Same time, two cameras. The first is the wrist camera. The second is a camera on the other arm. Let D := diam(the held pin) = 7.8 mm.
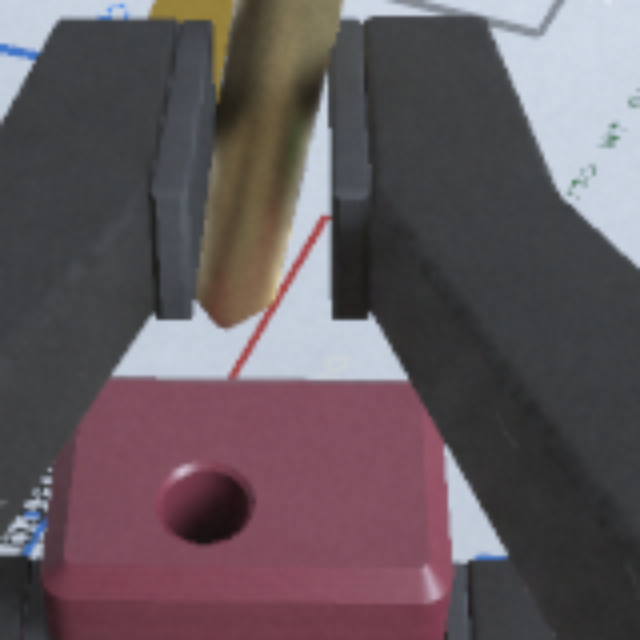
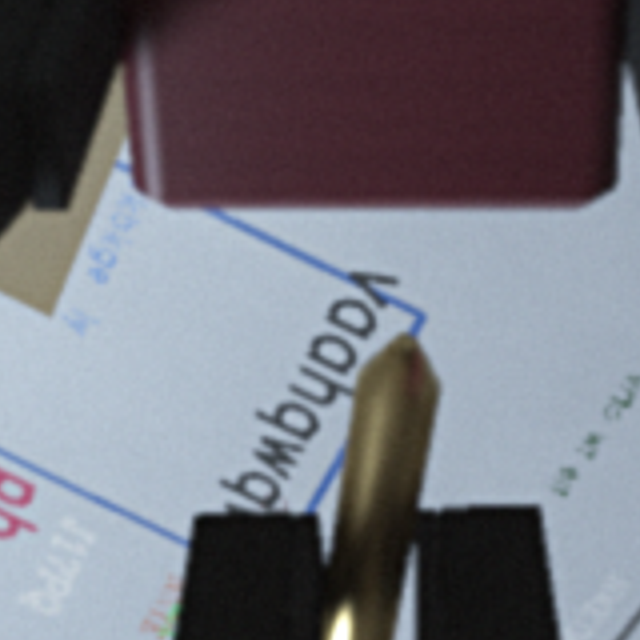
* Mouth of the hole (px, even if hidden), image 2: (427, 164)
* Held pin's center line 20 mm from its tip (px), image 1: (258, 151)

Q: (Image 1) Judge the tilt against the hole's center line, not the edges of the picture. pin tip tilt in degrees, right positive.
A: -8

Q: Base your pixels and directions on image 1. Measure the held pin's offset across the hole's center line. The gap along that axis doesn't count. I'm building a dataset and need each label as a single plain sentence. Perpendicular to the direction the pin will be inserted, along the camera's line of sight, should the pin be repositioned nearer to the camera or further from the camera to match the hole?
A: It should be repositioned nearer to the camera.

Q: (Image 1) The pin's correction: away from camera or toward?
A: Toward the camera.
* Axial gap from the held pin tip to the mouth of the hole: 20.9 mm
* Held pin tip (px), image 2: (406, 340)

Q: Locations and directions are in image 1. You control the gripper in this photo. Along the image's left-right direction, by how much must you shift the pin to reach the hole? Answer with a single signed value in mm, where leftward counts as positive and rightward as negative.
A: +2.1 mm

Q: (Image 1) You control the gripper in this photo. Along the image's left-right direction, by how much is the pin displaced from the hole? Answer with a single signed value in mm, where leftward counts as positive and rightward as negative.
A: -2.1 mm
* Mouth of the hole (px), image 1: (205, 502)
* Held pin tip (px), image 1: (225, 319)
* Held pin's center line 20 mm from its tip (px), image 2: (377, 509)
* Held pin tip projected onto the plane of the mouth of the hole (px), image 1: (226, 461)
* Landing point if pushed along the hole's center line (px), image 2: (404, 136)
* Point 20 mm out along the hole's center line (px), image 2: (427, 365)
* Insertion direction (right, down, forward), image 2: [0.00, -0.90, -0.44]
